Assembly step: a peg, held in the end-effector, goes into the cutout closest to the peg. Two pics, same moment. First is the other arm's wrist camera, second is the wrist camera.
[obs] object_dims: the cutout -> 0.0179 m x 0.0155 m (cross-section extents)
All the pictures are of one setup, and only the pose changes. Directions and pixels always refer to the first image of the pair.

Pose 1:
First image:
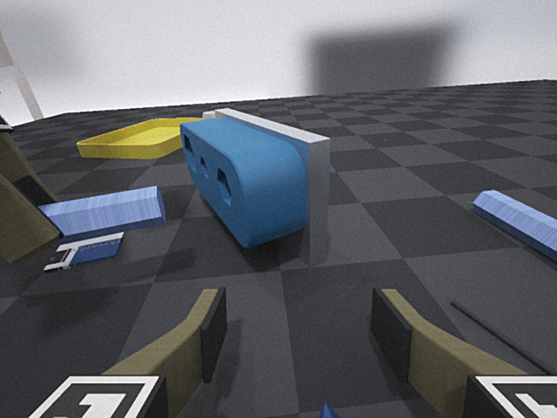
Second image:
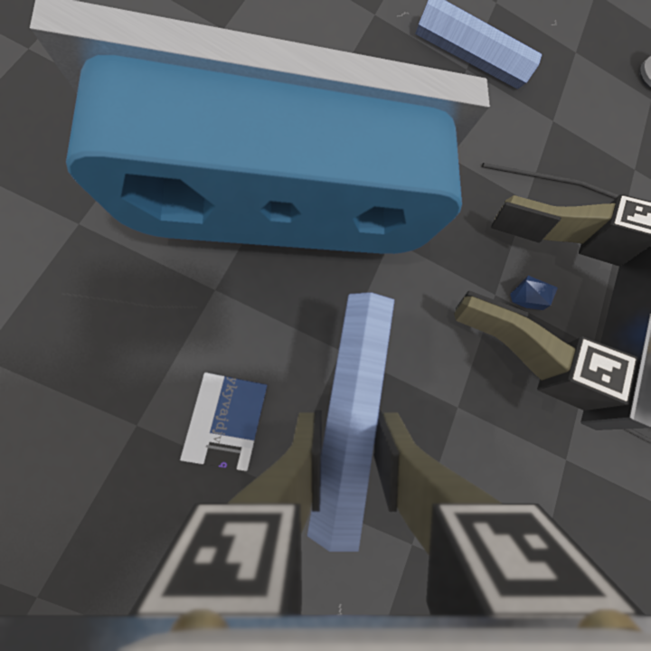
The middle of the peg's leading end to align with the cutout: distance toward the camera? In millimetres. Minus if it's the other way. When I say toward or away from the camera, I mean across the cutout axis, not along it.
+3.4
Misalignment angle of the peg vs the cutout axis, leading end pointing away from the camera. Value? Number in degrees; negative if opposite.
-10
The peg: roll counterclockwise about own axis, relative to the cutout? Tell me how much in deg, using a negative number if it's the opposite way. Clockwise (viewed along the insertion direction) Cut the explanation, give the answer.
-10
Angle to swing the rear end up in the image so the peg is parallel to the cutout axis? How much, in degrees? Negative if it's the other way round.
-4
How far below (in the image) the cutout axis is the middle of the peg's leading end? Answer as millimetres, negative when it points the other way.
+0.6
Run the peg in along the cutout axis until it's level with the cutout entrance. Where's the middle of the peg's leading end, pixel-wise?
(222, 189)

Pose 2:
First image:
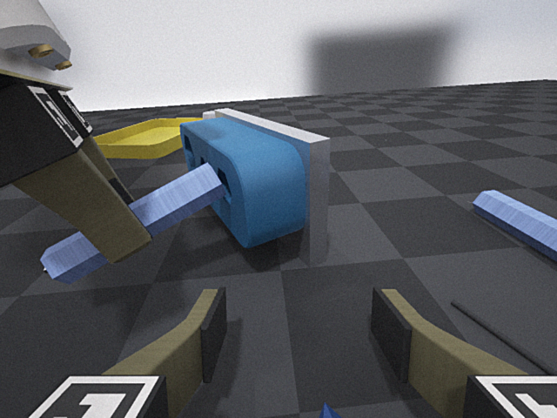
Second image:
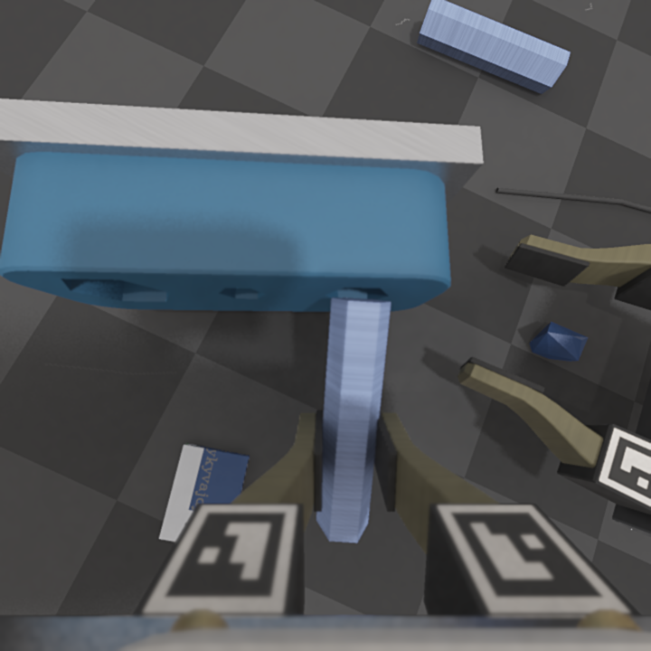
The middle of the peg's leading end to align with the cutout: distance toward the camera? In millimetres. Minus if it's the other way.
-1.9
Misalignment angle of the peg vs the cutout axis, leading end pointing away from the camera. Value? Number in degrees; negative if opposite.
-10
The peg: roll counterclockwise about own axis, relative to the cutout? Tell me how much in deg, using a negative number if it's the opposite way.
+4
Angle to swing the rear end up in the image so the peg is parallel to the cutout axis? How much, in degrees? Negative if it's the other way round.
+15
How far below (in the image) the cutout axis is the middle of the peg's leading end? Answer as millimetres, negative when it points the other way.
-4.2
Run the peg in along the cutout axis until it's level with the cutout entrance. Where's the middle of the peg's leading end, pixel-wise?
(222, 177)
